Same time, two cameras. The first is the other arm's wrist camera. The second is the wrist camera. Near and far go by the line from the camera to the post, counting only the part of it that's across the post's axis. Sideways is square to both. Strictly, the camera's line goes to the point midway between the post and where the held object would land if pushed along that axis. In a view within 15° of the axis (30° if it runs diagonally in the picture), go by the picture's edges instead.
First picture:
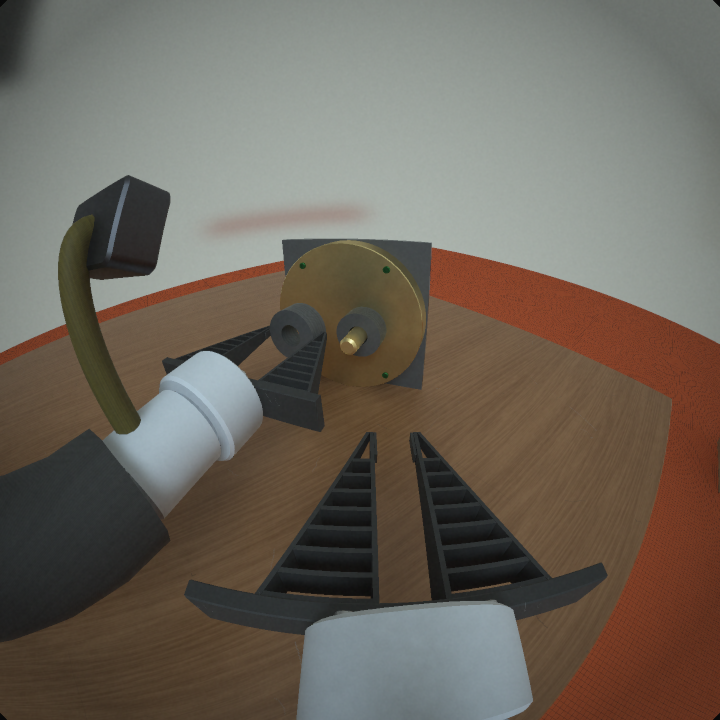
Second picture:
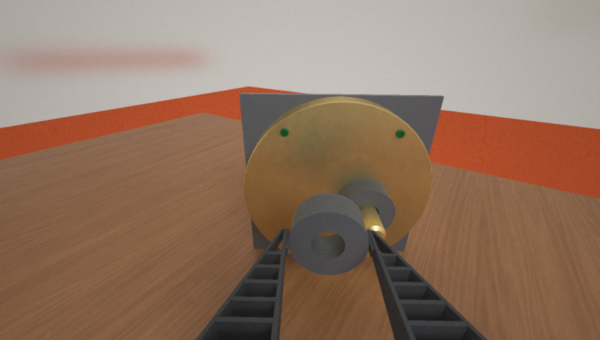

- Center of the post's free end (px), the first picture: (347, 347)
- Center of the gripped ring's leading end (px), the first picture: (304, 327)
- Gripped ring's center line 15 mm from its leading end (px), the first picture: (293, 334)
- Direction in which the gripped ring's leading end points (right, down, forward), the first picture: [0.42, -0.43, 0.80]
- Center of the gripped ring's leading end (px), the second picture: (327, 223)
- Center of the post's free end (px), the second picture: (374, 237)
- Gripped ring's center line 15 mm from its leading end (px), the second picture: (327, 241)
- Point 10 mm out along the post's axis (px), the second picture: (379, 248)
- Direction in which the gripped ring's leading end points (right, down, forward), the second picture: [0.08, -0.42, 0.90]
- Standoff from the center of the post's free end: 10 mm
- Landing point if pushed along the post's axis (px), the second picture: (326, 213)
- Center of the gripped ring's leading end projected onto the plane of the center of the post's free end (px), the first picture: (310, 322)
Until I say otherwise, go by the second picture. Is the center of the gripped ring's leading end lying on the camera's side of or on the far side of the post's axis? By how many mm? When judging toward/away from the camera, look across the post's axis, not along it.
Camera's side, 26 mm
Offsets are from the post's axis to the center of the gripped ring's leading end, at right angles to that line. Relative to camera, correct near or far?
Far
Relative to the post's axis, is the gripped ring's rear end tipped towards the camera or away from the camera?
Towards
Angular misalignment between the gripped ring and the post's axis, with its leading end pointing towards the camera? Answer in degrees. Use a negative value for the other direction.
-3
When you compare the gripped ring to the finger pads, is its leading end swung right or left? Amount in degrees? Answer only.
Right, 4°
